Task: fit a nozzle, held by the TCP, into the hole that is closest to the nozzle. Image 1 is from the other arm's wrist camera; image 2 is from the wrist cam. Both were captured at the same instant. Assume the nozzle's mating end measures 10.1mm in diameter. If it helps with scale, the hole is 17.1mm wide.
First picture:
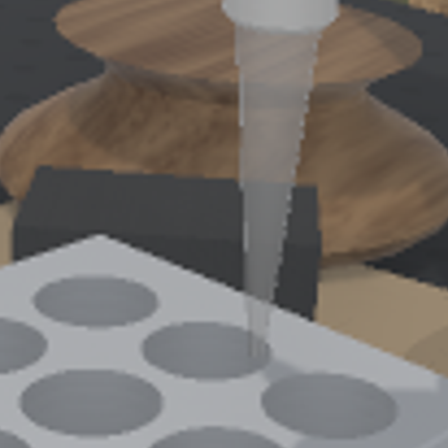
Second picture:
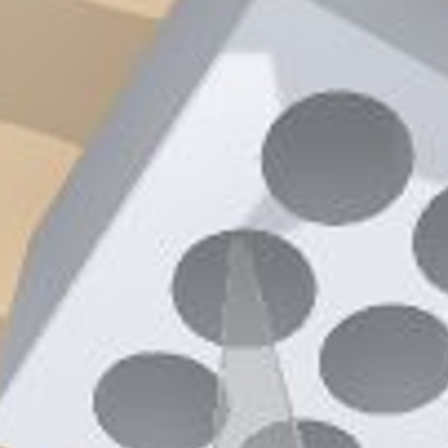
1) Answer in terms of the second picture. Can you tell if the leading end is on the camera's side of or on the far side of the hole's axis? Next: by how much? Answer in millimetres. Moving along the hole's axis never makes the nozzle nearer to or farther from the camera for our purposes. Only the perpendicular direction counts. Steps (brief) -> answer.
The second picture: leading end at (238, 246), hole at (244, 290)
The first picture: leading end at (255, 352), hole at (207, 349)
Let g be the gap along the axis, d the offset away from the second picture's camera, and s the offset to the right in the second picture
s ≈ -0.8 mm
In the second picture it looks -5.1 mm out along the axis: 0.56 g + 0.83 d = -5.1
In the first picture it looks 0.0 mm out along the axis: 0.9 g + 0.09 d - 0.44 s = 0.0
Solving: g = 0.2 mm, d = -6.3 mm
Answer: Camera's side, 6.3 mm

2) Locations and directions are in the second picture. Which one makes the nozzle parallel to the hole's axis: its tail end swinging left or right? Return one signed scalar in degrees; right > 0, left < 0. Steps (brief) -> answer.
Leading end at (238, 246)
30 mm back along its center line: (253, 410)
If it were straight, that would be at (233, 410)
The difference has a component of 20.4 px right
At about 10.32 px/mm, that's 20.4 / 10.32 = 2.0 mm
Its tail end leans asin(2.0 / 30) = 4° that way, so its leading end points left
Answer: -4
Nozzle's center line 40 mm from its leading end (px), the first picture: (275, 64)
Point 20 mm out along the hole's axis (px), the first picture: (216, 207)
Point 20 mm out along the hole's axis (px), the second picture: (241, 396)
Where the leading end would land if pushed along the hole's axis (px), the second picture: (238, 245)
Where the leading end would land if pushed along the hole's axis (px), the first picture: (255, 354)
